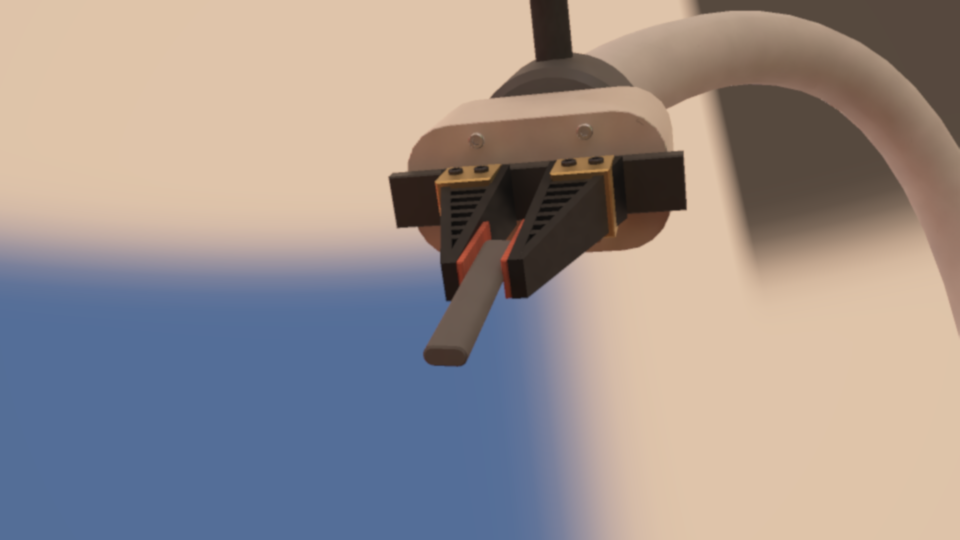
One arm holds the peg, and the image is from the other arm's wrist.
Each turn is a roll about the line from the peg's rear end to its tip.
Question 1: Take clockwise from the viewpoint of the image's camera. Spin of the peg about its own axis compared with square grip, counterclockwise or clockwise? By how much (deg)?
4.8° clockwise
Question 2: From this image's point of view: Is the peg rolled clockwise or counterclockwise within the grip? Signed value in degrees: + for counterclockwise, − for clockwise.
-4.8
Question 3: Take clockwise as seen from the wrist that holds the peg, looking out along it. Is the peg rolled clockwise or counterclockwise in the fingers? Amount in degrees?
4.8° counterclockwise
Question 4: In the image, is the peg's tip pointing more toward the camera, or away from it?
Toward
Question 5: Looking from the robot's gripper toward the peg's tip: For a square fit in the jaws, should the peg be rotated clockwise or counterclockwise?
Clockwise
